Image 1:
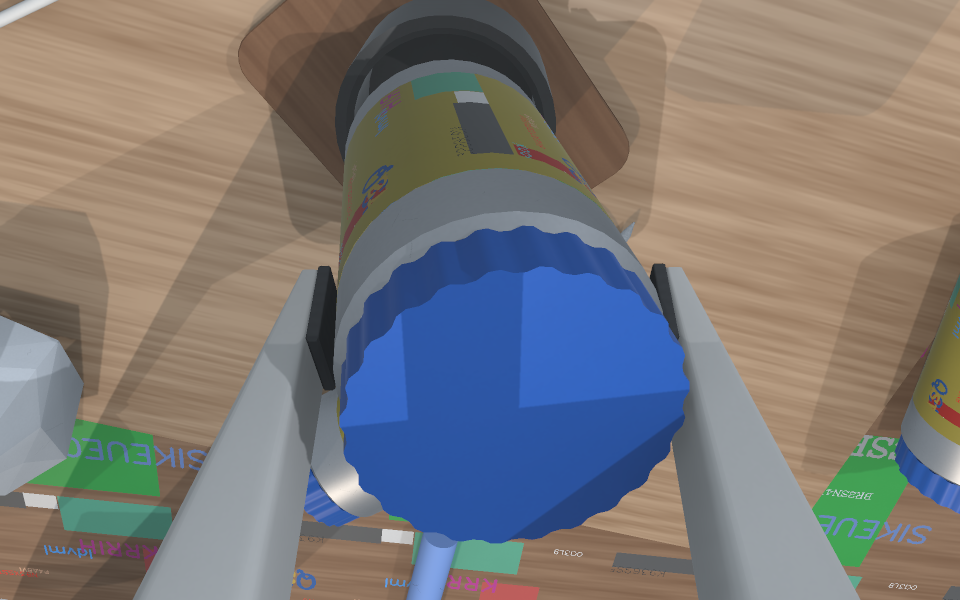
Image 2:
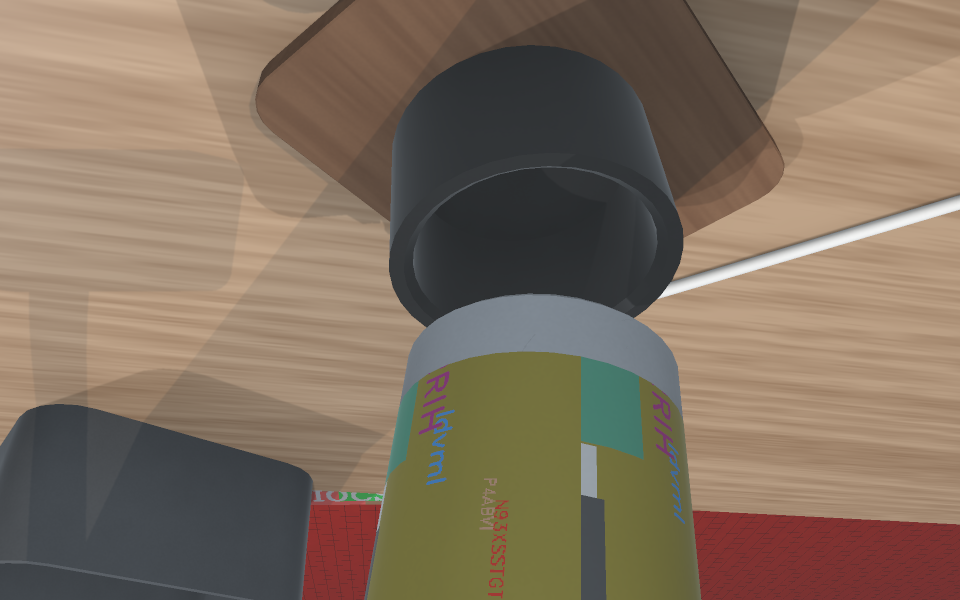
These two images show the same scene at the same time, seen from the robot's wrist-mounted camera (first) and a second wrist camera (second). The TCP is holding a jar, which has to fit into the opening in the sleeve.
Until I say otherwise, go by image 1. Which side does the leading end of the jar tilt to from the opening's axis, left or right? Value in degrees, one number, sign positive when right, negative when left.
-8

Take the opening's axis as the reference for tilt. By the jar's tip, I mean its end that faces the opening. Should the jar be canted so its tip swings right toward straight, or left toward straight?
Right

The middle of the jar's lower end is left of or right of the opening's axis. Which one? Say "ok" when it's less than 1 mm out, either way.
Right

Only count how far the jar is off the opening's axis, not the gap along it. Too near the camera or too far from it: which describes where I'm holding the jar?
Too near the camera.
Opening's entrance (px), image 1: (445, 130)
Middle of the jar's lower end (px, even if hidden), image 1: (447, 160)
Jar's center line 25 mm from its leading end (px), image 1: (457, 198)
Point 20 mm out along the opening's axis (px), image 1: (441, 154)
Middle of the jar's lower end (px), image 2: (540, 372)
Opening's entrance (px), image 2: (535, 267)
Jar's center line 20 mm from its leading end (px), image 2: (536, 463)
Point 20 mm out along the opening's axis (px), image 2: (546, 339)
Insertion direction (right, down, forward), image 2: [-0.05, -0.76, 0.64]
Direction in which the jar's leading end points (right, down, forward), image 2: [0.09, -0.76, 0.64]
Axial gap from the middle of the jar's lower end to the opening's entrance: 27.2 mm
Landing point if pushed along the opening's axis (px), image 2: (527, 270)
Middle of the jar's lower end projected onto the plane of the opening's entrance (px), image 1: (451, 127)
